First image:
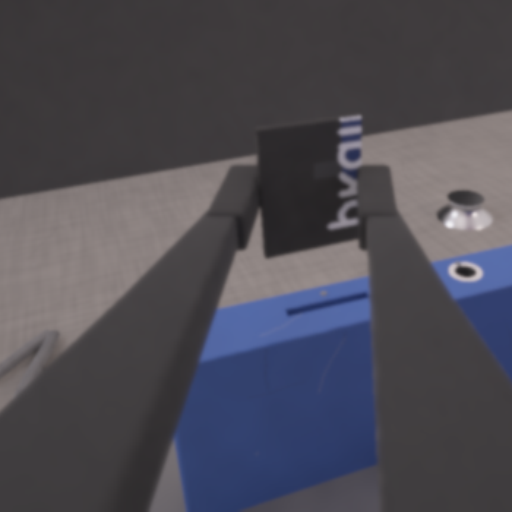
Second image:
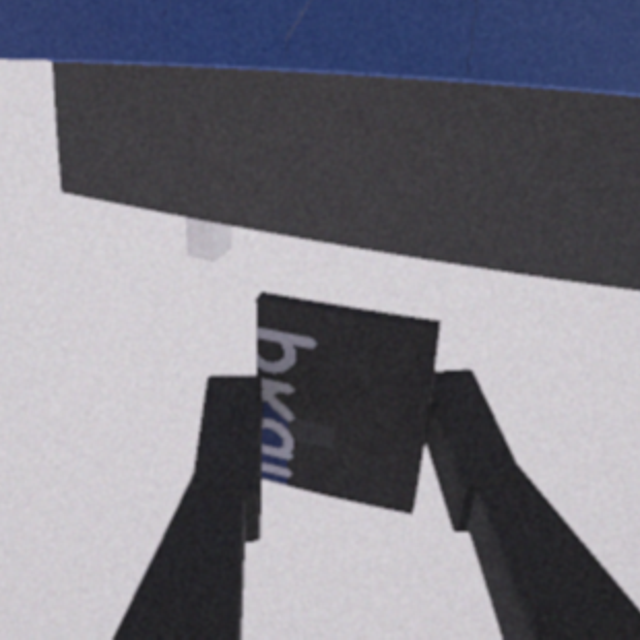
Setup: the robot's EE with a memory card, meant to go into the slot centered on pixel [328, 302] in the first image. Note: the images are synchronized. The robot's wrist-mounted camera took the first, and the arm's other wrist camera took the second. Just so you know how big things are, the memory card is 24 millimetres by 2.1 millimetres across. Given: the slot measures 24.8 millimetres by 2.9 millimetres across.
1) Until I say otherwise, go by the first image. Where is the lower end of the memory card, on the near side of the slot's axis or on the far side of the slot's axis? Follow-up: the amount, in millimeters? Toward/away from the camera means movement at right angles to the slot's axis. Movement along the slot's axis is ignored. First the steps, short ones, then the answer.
The first image: leading end at [313, 247], slot at [328, 302]
The second image: leading end at [346, 308], slot at [320, 61]
Let g be the gap along the axis, d the offset away from the first image's camera, and s the offset to the right in the first image
s ≈ -3.8 mm
In the first image it looks 13.2 mm out along the axis: 0.8 g + 0.6 d + 0.01 s = 13.2
In the second image it looks 30.7 mm out along the axis: 0.99 g - 0.12 d = 30.7
Solving: g = 29.0 mm, d = -16.6 mm
Answer: near side, 16.6 mm
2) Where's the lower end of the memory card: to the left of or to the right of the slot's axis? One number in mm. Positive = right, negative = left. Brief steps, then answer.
Leading end at [313, 247], slot at [328, 302]
Gap along the axis ≈ 28.9 mm
Pushed straight in, it lands at [316, 342]
Its miss has a component of 13.7 px left
Scale that way ≈ 3.64 px/mm
Offset = 13.7 / 3.64 = 3.8 mm
Answer: -3.8
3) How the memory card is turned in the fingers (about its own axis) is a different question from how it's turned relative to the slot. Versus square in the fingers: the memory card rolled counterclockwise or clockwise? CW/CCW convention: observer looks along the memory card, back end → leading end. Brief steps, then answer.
Across its leading end, its midline runs from [264, 257] to [358, 237]
Square in the fingers, that would run from [263, 247] to [362, 247]
So it's rolled about 22° counterclockwise
Answer: counterclockwise
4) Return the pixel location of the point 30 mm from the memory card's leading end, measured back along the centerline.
[309, 130]
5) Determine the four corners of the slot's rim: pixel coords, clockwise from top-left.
[285, 309], [366, 291], [370, 296], [288, 315]
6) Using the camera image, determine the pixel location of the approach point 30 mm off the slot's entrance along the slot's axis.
[327, 210]
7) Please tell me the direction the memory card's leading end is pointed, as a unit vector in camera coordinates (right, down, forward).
[0.00, 0.92, 0.39]
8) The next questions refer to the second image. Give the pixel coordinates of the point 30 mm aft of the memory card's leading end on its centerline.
[335, 484]
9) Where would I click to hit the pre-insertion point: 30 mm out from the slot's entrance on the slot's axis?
[316, 263]
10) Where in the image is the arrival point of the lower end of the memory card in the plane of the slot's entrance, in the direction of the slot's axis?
[354, 79]
